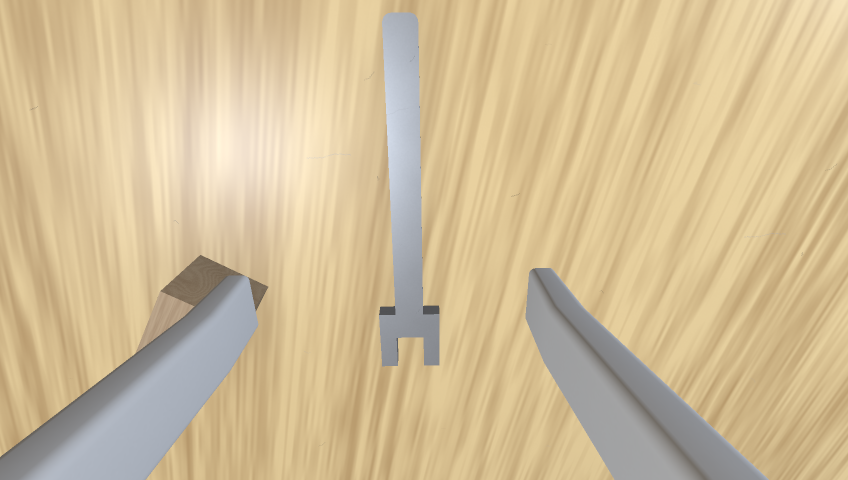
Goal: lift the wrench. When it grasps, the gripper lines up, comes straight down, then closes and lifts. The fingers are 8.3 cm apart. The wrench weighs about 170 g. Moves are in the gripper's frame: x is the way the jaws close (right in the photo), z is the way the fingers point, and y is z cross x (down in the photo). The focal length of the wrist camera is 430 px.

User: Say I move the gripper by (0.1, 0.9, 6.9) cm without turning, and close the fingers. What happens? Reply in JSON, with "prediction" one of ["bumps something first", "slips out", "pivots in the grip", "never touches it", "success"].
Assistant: {"prediction": "never touches it"}
